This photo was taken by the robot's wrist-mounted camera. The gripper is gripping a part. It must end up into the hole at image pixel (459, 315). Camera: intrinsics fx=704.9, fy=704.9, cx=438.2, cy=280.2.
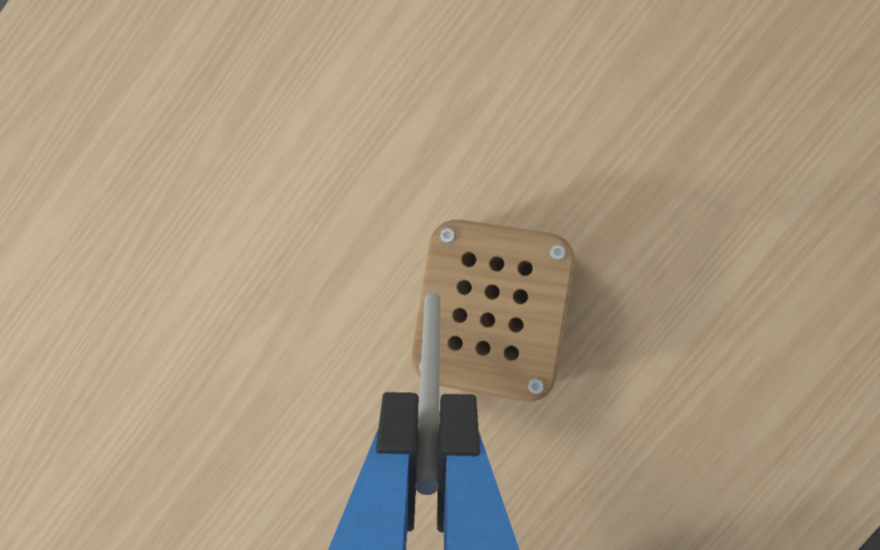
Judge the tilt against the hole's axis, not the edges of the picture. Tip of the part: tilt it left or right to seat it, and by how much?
Right by 7.6°
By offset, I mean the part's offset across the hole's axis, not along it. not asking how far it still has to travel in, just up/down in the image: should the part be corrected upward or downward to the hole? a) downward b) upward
a
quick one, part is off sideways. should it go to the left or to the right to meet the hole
to the right
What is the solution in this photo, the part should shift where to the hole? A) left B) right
B
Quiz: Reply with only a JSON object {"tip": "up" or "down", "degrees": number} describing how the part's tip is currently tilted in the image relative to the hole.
{"tip": "up", "degrees": 27.9}
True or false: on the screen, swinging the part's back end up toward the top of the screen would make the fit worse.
False
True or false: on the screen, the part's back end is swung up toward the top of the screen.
False
